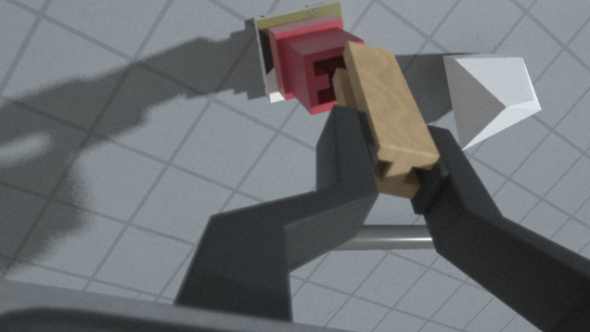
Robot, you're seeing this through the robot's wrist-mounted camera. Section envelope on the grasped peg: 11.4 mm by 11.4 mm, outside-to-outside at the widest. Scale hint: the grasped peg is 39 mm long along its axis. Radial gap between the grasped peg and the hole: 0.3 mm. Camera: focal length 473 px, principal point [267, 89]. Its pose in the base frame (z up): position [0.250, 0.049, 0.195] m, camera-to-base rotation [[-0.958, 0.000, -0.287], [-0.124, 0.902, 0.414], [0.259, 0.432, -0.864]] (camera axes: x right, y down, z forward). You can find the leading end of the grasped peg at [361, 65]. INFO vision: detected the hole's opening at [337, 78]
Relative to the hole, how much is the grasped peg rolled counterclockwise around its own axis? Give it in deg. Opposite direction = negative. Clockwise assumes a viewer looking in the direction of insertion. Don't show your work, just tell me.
-23

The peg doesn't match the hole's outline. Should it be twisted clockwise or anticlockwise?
anticlockwise

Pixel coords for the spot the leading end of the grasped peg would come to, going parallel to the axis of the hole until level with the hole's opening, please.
[355, 61]

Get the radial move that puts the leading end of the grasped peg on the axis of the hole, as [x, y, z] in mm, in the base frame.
[4.2, 4.7, 0.5]

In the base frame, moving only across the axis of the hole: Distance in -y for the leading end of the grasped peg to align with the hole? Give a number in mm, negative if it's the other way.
-4.7

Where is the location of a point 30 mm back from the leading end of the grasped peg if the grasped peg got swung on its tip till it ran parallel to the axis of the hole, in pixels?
[428, 106]

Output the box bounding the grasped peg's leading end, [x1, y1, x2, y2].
[335, 42, 387, 86]

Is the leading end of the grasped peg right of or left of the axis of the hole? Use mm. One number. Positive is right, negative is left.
+4.6

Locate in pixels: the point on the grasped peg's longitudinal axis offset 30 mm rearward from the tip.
[386, 143]

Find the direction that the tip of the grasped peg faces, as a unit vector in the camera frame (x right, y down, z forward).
[0.00, -0.55, 0.83]

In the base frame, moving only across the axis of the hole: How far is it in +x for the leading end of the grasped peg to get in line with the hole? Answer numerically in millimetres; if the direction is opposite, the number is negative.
+4.2

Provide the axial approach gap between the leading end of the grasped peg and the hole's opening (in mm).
3.6 mm

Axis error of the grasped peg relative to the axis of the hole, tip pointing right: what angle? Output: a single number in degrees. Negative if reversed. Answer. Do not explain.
+13

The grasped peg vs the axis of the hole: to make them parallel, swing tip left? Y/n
Yes

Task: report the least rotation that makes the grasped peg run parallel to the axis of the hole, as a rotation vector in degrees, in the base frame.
[16, -12, -2]

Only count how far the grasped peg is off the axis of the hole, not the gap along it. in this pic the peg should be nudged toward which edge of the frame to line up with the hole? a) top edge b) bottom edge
b

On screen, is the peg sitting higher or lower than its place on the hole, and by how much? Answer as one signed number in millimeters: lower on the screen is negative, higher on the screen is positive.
+4.3 mm

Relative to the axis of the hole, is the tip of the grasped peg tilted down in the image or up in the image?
Up

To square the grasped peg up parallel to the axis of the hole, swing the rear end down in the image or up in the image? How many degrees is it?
Up, 15 deg
